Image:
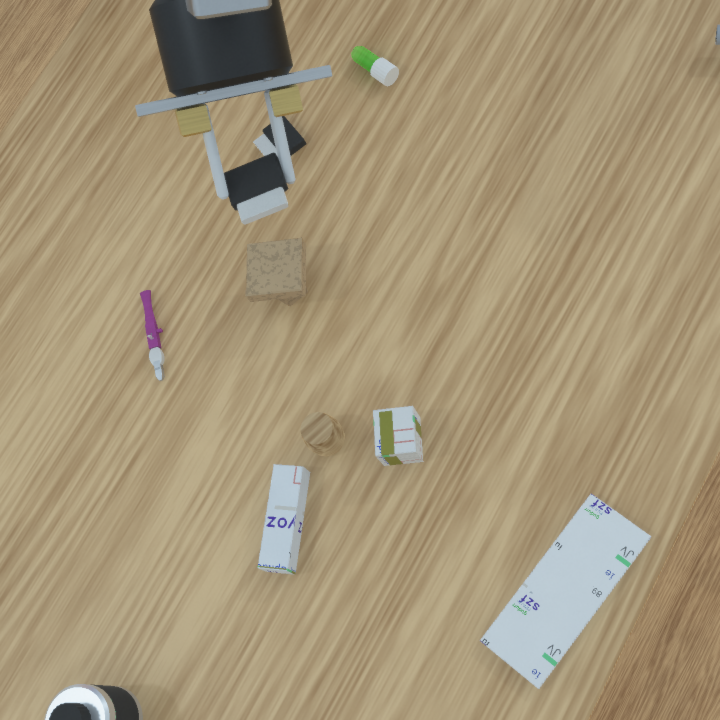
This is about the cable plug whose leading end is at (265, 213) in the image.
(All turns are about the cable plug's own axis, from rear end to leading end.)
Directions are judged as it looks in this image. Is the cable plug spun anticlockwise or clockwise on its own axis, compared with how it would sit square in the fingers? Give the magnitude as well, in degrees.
anticlockwise, 16 degrees

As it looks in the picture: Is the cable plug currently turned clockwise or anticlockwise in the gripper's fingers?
anticlockwise

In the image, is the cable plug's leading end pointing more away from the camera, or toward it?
toward
